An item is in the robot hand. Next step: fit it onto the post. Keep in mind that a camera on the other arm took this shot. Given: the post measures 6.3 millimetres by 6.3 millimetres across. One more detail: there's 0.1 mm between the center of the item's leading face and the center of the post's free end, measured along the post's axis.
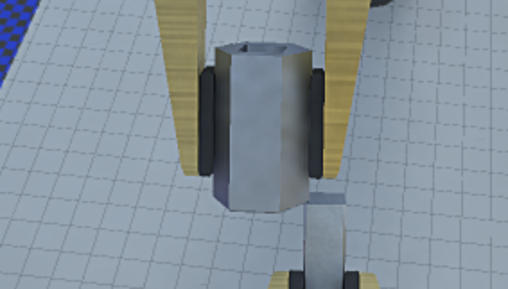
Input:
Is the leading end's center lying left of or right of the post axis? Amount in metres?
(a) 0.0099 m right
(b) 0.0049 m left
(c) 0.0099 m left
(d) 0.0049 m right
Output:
c

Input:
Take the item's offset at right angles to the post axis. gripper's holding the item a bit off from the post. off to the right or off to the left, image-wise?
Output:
to the left

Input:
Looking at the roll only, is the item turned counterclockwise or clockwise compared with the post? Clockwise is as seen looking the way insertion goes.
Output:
Clockwise

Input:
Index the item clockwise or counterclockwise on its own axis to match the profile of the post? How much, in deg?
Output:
5 deg counterclockwise

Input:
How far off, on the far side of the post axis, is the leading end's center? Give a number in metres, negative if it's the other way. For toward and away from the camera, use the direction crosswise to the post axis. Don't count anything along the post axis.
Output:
-0.0018

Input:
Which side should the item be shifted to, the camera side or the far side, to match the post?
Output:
The far side, 1.8 mm.

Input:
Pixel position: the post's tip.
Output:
x=325, y=198

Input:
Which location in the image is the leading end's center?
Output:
x=260, y=200

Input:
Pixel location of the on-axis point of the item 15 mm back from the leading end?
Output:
x=262, y=102

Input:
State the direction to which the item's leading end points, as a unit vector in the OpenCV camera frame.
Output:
[-0.02, 1.00, 0.05]

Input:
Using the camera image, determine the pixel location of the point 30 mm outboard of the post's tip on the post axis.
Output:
x=329, y=5

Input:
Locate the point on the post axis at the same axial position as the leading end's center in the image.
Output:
x=325, y=197

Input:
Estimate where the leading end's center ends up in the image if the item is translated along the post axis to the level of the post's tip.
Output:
x=260, y=201

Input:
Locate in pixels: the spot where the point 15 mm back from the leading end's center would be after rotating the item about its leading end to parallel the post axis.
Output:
x=262, y=102
